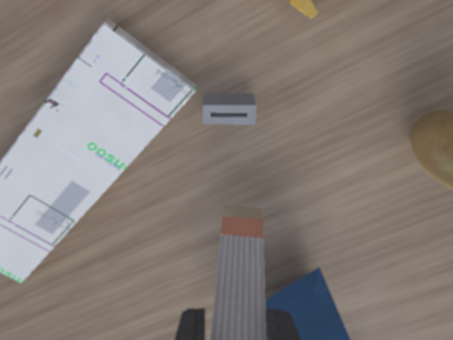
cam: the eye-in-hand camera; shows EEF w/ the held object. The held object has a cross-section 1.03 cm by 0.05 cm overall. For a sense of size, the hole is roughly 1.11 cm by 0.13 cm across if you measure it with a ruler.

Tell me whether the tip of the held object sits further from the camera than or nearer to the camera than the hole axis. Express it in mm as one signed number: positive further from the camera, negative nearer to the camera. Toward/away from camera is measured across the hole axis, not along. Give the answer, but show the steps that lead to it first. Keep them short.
Tip at [242, 207], hole at [229, 115]
Gap along the axis ≈ 24.8 mm
Pushed straight in, it lands at [237, 153]
Its miss has a component of 38.6 px further from the camera
Scale that way ≈ 2.68 px/mm
Offset = 38.6 / 2.68 = 14.4 mm
Answer: 14.4
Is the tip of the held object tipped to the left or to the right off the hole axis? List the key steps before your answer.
Tip at [242, 207]
30 mm back along its center line: [239, 317]
If it were straight, that would be at [254, 317]
The difference has a component of 15.7 px to the left
At about 5.15 px/mm, that's 15.7 / 5.15 = 3.0 mm
Its tail end leans asin(3.0 / 30) = 6° that way, so its tip points to the right
Answer: Right
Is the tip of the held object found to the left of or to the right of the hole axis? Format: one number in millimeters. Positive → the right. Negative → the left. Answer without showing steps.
1.2
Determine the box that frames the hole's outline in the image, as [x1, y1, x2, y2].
[211, 113, 247, 116]
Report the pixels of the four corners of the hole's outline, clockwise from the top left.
[211, 113], [247, 113], [247, 116], [211, 116]
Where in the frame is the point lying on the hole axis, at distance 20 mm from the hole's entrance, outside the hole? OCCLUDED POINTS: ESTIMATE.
[232, 152]
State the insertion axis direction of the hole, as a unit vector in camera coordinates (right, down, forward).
[0.01, -0.39, 0.92]
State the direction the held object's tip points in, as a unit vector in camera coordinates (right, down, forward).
[0.11, -0.40, 0.91]
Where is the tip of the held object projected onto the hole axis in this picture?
[233, 163]
